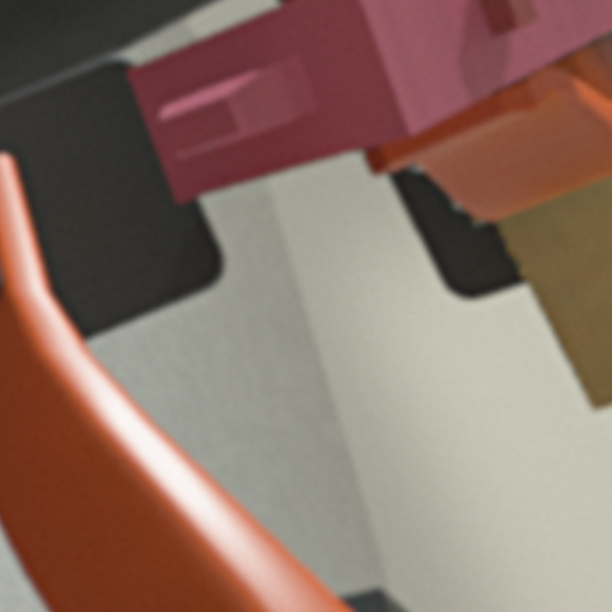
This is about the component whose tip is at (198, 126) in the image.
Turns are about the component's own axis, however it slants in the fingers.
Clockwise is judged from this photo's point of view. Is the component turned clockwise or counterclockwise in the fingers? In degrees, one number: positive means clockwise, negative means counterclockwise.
7
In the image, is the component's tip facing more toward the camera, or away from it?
toward
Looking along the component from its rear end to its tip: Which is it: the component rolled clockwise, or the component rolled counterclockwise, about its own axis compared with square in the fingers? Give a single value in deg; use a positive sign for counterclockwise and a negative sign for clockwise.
7
